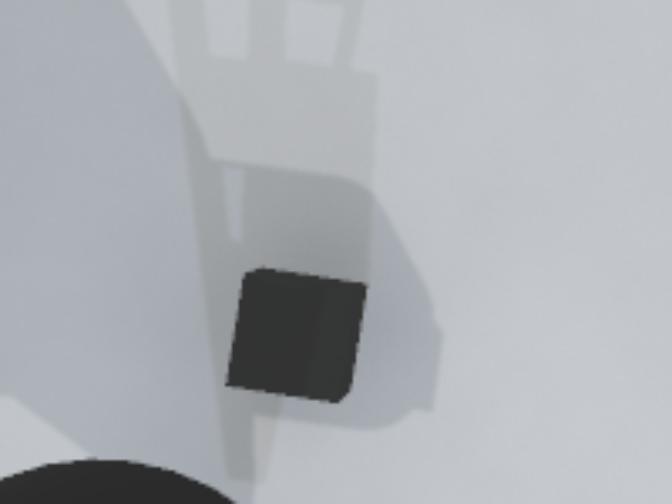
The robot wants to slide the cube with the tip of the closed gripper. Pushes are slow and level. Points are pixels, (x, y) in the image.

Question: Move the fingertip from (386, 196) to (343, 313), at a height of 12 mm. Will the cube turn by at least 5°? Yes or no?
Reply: Yes
